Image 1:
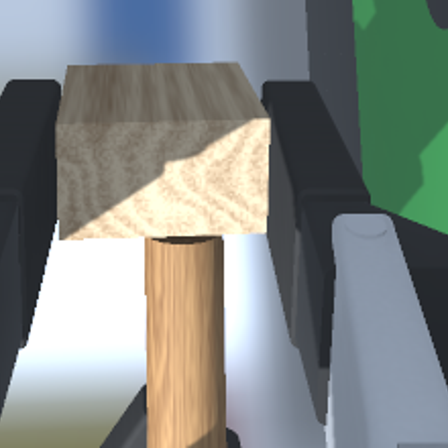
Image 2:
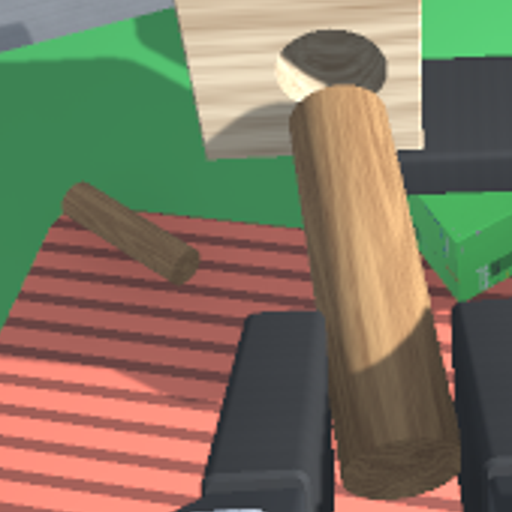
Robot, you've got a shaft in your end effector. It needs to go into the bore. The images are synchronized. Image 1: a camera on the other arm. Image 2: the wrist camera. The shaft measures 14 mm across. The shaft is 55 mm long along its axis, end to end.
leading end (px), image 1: (183, 229)
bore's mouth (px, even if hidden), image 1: (154, 202)
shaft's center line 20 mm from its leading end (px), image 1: (185, 340)
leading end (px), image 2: (338, 120)
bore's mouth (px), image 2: (331, 71)
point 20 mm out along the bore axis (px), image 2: (333, 176)
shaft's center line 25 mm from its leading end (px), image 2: (364, 259)
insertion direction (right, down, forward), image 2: [-0.06, -0.73, 0.68]
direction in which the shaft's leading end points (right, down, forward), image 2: [-0.18, -0.73, 0.66]
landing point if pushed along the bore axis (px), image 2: (337, 96)
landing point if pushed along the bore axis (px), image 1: (183, 202)
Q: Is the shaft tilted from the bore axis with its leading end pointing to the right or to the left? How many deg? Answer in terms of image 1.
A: 1° left
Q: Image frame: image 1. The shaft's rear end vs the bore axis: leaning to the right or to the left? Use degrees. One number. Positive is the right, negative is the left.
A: +1
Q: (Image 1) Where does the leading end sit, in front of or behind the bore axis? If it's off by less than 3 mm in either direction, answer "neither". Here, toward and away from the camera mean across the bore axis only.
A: neither
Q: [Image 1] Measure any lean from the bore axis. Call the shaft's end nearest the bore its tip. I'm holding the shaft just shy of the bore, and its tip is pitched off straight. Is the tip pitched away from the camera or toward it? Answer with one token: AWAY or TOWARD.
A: AWAY
